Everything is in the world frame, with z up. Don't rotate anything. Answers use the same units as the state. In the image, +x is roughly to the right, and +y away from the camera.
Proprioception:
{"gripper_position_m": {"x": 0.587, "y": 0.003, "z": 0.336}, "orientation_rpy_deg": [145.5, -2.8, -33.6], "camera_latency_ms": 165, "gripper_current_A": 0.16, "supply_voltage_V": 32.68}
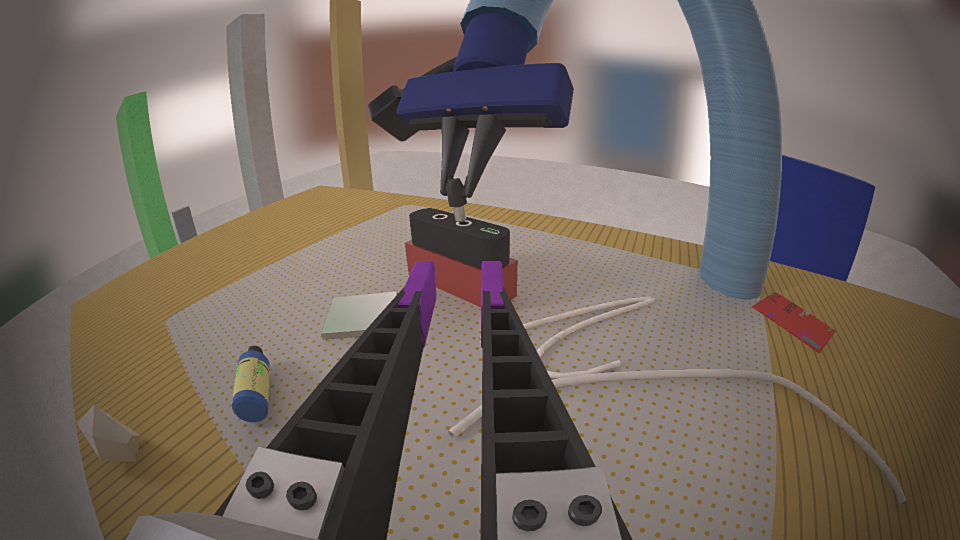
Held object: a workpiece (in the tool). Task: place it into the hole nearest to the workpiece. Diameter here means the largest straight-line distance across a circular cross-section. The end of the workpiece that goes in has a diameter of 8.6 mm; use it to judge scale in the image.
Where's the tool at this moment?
{"x": 0.587, "y": 0.003, "z": 0.336}
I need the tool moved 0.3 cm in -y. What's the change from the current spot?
{"x": 0.000, "y": -0.003, "z": 0.000}
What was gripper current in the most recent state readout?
0.16 A
